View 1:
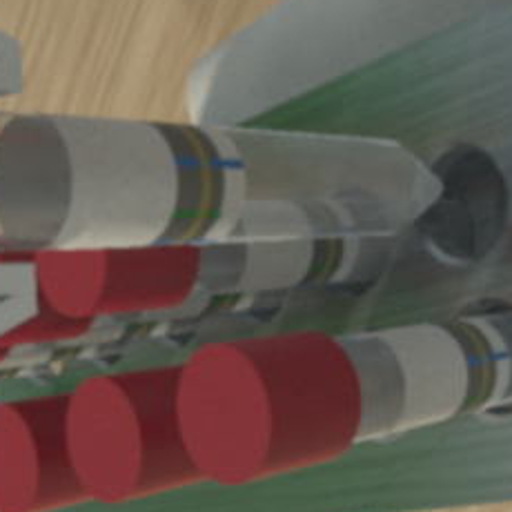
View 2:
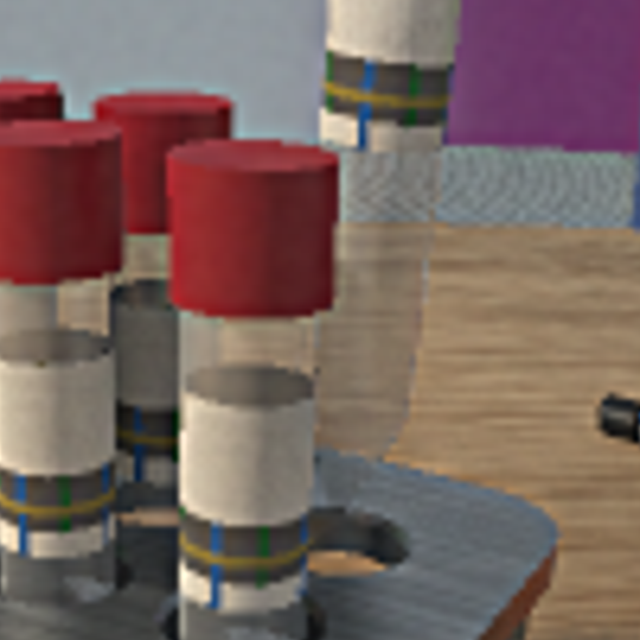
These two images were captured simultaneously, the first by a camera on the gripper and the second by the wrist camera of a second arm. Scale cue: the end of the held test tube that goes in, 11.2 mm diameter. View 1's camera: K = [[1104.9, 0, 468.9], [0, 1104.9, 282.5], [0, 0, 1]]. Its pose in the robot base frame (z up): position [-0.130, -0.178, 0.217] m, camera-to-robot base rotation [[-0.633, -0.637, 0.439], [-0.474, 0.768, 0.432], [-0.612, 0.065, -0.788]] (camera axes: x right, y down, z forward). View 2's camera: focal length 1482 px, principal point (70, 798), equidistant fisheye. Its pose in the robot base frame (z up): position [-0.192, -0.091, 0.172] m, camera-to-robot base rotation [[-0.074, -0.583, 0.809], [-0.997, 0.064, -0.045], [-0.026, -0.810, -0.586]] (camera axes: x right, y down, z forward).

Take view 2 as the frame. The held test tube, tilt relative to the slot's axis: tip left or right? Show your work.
Tip at (339, 500)
30 mm back along its center line: (373, 216)
If it were straight, that would be at (355, 212)
The difference has a component of 18.5 px right
At about 10.85 px/mm, that's 18.5 / 10.85 = 1.7 mm
Its rear end leans asin(1.7 / 30) = 3° that way, so its tip points left
=> left

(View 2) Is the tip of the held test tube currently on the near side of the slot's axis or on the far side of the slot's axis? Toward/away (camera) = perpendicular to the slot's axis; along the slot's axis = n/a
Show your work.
View 2: tip at (339, 500), slot at (336, 539)
View 1: tip at (433, 188), slot at (458, 203)
Let g be the gap along the axis, d the offset away from view 2's camera, and s the offset to the right in view 2
s ≈ 0.1 mm
In view 2 it looks 4.0 mm out along the axis: 0.9 g + 0.43 d = 4.0
In view 1 it looks -1.9 mm across the axis (down is positive): -0.8 d - 0.61 s = -1.9
Solving: g = 3.3 mm, d = 2.3 mm
=> far side

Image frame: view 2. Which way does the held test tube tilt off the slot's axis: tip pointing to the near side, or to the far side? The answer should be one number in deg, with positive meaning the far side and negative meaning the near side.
2

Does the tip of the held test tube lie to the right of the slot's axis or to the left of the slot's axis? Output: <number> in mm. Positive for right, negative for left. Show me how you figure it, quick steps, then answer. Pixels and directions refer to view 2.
Tip at (339, 500), slot at (336, 539)
Gap along the axis ≈ 3.3 mm
Pushed straight in, it lands at (337, 529)
Its miss has a component of 1.1 px right
Scale that way ≈ 9.89 px/mm
Offset = 1.1 / 9.89 = 0.1 mm
=> 0.1
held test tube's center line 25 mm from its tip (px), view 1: (294, 186)
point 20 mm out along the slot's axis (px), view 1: (347, 205)
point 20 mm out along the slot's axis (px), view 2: (347, 351)
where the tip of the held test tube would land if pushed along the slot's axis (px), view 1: (450, 188)
